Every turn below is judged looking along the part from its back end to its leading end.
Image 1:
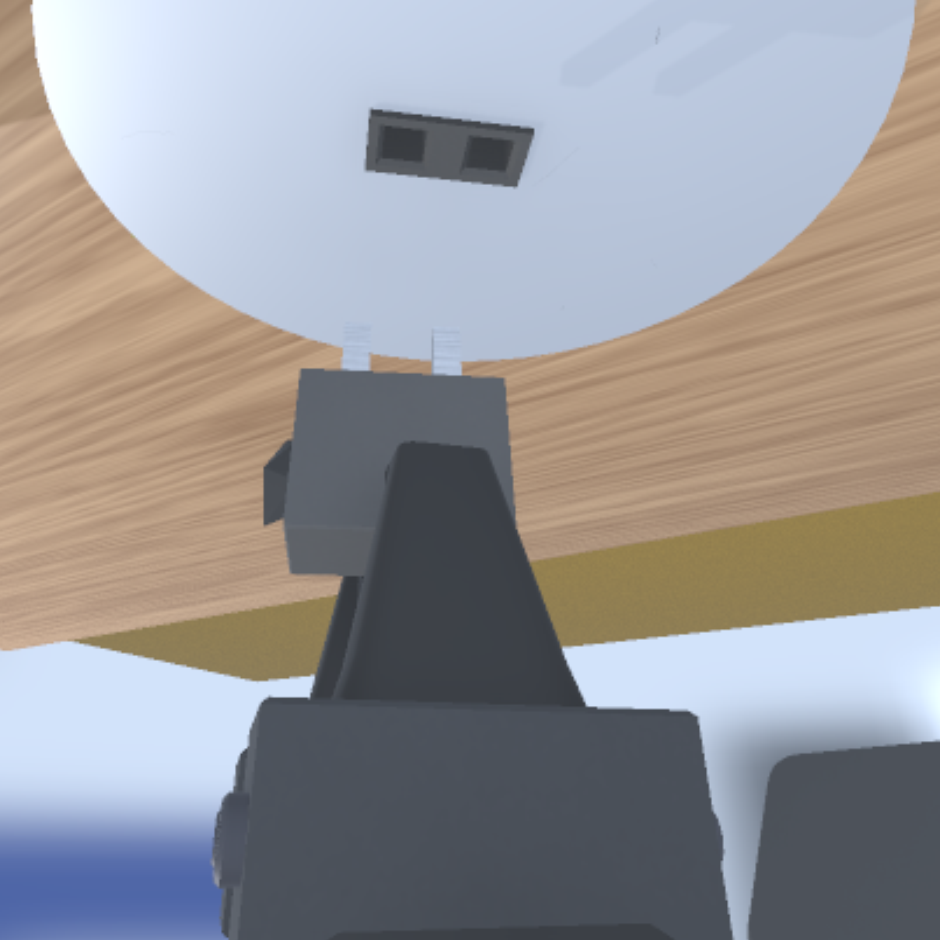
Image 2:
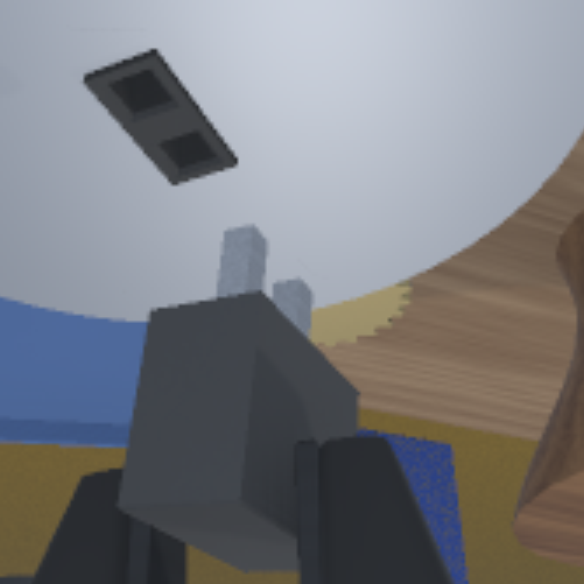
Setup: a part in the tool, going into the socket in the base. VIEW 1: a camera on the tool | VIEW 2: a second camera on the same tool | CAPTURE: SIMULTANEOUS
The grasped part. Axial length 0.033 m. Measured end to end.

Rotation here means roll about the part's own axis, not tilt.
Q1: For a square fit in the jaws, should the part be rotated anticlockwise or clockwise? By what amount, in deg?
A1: clockwise, 9°
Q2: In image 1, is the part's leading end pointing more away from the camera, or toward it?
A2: away
